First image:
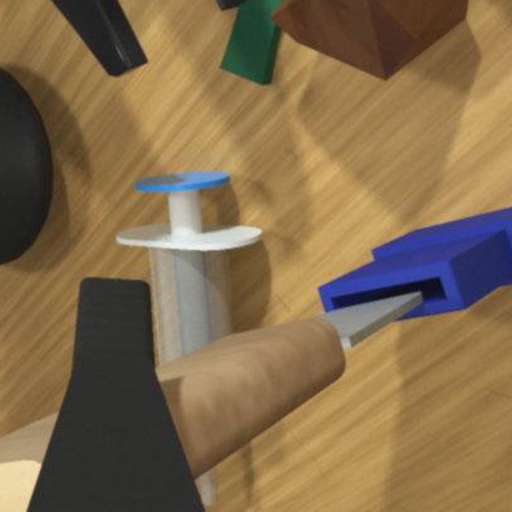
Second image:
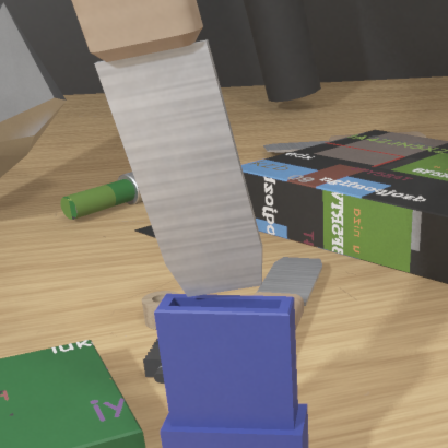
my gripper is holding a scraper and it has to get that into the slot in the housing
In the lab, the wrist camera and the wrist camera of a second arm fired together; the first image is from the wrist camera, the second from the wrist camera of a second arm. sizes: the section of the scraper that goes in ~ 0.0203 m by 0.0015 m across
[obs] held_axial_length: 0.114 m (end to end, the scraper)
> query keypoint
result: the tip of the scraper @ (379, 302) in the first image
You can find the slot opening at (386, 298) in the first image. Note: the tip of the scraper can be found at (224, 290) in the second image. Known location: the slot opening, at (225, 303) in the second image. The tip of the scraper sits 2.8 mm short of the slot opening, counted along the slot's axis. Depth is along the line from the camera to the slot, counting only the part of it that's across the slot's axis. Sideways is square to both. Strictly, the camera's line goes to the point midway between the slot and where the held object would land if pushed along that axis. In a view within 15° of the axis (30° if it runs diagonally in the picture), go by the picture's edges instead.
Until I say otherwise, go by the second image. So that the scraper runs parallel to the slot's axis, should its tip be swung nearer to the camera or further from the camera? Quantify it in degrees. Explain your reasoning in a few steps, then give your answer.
If it were straight, the scraper would be seen about 67° from end-on
It's seen about 67° from end-on
Its tail end leans 67 - 67 = 0°
So: 0 degrees
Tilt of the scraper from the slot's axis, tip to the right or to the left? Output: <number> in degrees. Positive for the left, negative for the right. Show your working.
Tip at (224, 290)
50 mm back along its center line: (143, 27)
If it were straight, that would be at (200, 20)
The difference has a component of 57.6 px to the left
At about 5.98 px/mm, that's 57.6 / 5.98 = 9.6 mm
Its tail end leans asin(9.6 / 50) = 11° that way, so its tip points to the right
So: -11
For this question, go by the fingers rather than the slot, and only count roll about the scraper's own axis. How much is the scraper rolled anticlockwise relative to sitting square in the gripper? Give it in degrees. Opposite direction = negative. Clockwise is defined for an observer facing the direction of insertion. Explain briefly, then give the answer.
Across its tip, its midline runs from (188, 296) to (261, 284)
Square in the fingers, that would run from (197, 287) to (254, 294)
So it's rolled about 30° anticlockwise
So: 30
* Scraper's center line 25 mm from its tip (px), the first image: (333, 327)
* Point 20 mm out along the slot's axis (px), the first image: (334, 327)
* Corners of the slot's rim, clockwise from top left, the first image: (330, 297), (439, 276), (447, 299), (337, 319)
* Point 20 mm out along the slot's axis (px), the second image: (217, 209)
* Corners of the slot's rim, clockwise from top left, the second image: (173, 297), (281, 300), (278, 308), (168, 305)
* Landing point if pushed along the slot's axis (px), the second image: (225, 302)
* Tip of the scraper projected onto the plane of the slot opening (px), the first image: (385, 298)
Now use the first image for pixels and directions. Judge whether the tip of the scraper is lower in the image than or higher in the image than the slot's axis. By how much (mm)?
0.0 mm
